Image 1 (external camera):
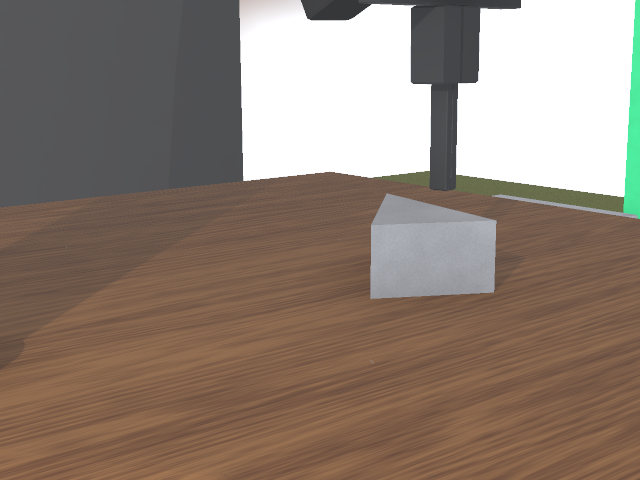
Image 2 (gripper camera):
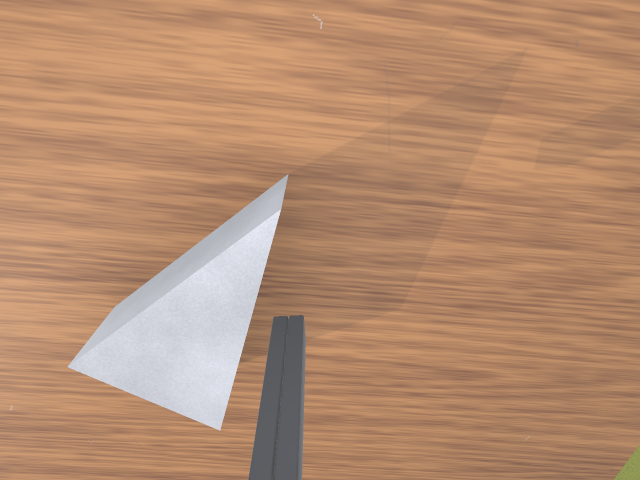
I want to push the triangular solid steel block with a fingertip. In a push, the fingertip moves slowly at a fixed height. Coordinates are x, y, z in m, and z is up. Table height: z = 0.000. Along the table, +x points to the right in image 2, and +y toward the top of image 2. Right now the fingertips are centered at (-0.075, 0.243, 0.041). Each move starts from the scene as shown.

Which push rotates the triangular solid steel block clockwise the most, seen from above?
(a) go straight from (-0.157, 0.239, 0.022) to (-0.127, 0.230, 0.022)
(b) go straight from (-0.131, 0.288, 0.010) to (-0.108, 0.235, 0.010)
(b)

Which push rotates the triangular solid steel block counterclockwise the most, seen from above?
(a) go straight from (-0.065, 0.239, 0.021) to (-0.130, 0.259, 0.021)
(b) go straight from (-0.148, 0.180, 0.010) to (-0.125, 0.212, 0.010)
(a)

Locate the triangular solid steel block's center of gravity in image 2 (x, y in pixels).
(198, 315)

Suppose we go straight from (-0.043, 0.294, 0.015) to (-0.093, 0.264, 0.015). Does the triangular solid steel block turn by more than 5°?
Yes.

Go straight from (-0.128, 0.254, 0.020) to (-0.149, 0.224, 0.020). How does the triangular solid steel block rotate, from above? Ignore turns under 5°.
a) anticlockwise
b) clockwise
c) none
a

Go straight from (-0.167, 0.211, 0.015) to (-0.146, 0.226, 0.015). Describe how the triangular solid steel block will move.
It slides, and turns clockwise by about 15° (seen from above).

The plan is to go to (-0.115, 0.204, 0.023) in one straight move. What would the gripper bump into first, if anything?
The triangular solid steel block

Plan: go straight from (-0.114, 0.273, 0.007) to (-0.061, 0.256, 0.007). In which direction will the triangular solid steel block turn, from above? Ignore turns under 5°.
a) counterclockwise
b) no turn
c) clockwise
c

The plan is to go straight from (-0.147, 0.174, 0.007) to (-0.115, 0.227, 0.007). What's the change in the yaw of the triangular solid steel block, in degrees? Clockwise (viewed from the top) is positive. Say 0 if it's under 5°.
0

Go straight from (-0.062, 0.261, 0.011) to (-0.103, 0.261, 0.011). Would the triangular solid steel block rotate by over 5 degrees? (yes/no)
yes

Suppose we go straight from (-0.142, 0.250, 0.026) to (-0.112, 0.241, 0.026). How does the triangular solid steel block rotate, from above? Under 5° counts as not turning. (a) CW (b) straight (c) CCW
a

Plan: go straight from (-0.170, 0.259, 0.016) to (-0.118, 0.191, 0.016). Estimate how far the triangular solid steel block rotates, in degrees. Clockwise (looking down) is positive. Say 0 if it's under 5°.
-54

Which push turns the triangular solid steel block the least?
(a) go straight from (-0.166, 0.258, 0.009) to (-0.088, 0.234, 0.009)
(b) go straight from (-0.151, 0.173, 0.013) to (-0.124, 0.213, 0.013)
(b)
